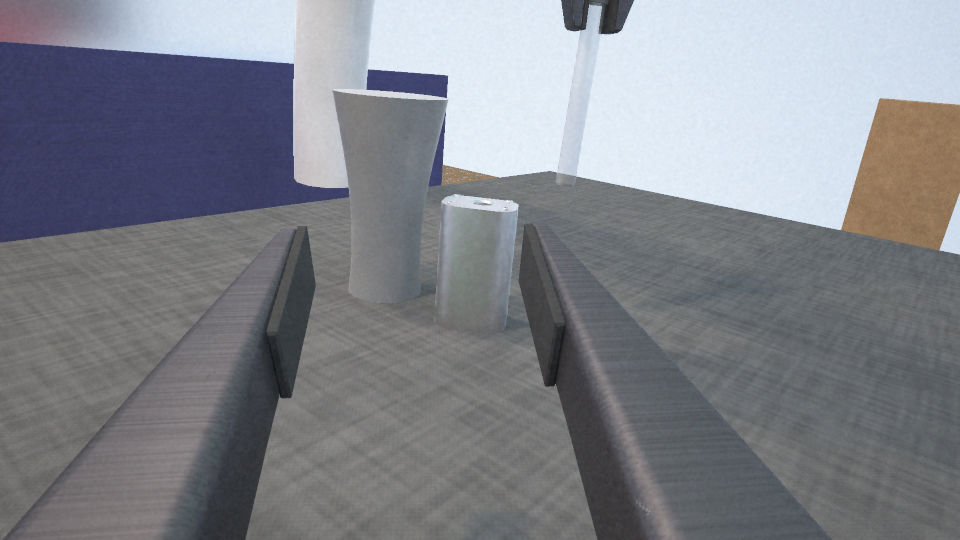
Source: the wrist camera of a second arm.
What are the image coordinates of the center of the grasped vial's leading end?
(564, 184)
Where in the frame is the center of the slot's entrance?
(482, 202)
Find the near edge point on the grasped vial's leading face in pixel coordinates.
(565, 186)
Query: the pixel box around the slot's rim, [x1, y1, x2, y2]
[472, 200, 492, 205]
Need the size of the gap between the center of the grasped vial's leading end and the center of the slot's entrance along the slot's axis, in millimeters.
14 mm
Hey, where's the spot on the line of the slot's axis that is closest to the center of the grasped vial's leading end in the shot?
(484, 176)
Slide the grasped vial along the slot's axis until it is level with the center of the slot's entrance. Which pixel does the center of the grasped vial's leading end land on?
(561, 211)
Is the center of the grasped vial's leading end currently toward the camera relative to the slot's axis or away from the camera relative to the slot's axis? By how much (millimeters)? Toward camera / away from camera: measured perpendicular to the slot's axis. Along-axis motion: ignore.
Hard to tell from this view: probably between 6 mm toward and 4 mm away. I'd look again from closer, or from another side.
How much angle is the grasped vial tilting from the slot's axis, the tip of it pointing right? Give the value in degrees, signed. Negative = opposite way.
-2
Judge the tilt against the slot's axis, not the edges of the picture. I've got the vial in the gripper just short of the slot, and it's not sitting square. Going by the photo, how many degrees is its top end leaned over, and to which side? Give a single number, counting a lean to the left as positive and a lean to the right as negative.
-2°
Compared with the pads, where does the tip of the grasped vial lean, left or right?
Left
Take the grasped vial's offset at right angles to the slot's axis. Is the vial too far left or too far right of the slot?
right
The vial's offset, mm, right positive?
42 mm
